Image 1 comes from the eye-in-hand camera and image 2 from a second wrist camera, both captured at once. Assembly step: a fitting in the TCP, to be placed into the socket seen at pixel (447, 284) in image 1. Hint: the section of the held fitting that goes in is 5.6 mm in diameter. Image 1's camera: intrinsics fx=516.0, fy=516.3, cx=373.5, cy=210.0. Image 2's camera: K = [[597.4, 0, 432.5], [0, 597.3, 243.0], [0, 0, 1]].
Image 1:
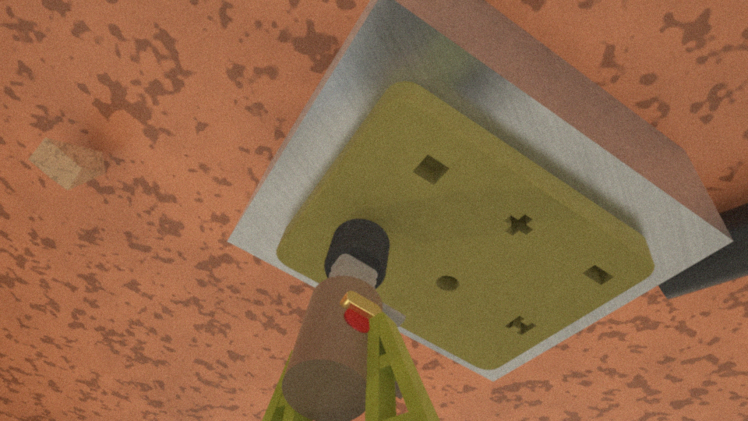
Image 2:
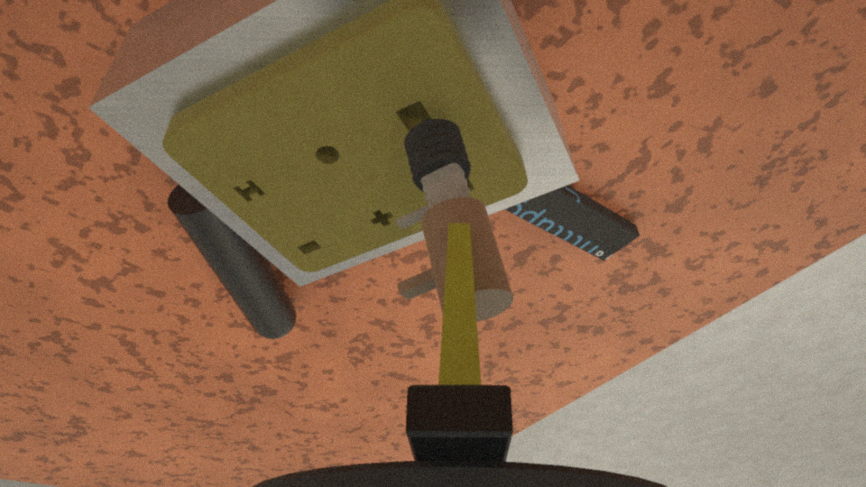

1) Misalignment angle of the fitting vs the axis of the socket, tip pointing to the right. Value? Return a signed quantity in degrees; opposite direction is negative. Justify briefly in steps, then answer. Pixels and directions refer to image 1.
Tip at [363, 233]
50 mm back along its center line: [329, 375]
If it were straight, that would be at [318, 407]
The difference has a component of 10.6 px to the right
At about 5.31 px/mm, that's 10.6 / 5.31 = 2.0 mm
Its tail end leans asin(2.0 / 50) = 2° that way, so its tip points to the left
=> -2

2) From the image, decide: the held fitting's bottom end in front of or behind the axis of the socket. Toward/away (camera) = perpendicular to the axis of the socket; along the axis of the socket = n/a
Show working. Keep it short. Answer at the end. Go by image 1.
Image 1: tip at [363, 233], socket at [447, 284]
Image 2: tip at [428, 124], socket at [327, 155]
Let g be the gap along the axis, d the offset away from image 1's camera, and s the offset to the right in image 1
s ≈ -25.0 mm
In image 1 it looks -11.4 mm out along the axis: 0.74 g + 0.67 d + 0.07 s = -11.4
In image 2 it looks 25.2 mm across the axis (right is positive): -0.91 d - 0.41 s = 25.2
Solving: g = 1.8 mm, d = -16.4 mm
=> In front

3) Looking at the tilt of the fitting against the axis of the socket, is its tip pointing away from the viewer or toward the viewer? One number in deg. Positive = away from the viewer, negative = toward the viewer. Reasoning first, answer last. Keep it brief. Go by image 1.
Tip at [363, 233]
50 mm back along its center line: [329, 375]
If it were straight, that would be at [318, 407]
The difference has a component of 28.6 px toward the viewer
At about 2.8 px/mm, that's 28.6 / 2.8 = 10.2 mm
Its tail end leans asin(10.2 / 50) = 12° that way, so its tip points away from the viewer
=> +12
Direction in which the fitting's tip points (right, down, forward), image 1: [0.10, -0.48, 0.87]
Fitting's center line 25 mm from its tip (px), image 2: [449, 200]
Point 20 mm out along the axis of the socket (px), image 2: [323, 207]
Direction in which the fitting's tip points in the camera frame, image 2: [-0.20, -0.83, 0.52]
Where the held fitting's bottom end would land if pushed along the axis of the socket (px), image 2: [428, 119]
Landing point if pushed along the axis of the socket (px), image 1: [364, 228]
